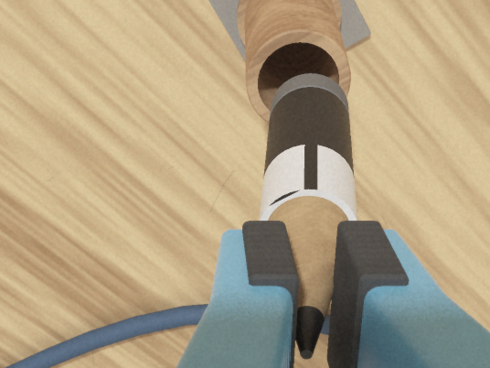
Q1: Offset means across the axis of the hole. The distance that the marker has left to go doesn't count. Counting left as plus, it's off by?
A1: -1.5 mm
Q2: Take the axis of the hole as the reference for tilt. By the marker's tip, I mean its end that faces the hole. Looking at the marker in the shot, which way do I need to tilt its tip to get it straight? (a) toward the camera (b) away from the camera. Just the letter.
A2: a
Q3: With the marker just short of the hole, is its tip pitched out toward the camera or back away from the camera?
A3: Back away from the camera
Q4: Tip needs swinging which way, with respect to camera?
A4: Toward the camera.
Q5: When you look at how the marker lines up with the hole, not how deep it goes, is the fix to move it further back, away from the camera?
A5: No
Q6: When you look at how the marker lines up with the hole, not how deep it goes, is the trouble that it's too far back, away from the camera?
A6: Yes
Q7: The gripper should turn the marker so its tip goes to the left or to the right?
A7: So the tip goes to the left.
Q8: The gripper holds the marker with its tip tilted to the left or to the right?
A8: The tip is tilted to the right.
